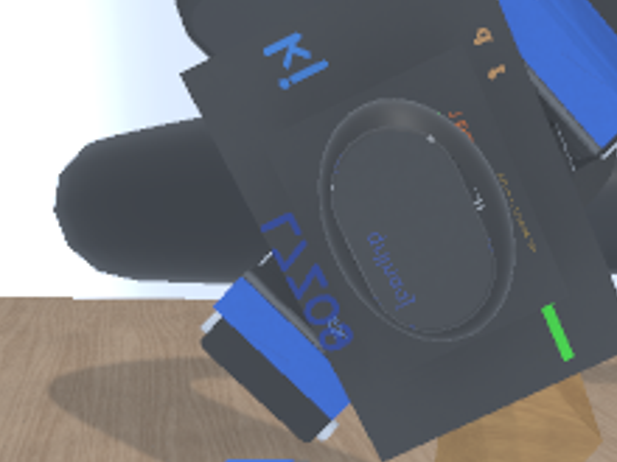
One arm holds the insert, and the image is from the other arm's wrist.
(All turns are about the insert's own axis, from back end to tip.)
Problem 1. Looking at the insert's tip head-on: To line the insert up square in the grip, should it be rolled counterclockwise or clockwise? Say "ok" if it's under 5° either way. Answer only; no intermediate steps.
counterclockwise
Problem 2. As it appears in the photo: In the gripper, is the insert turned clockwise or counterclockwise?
clockwise
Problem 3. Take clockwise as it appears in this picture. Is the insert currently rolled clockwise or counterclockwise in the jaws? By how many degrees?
clockwise, 20°
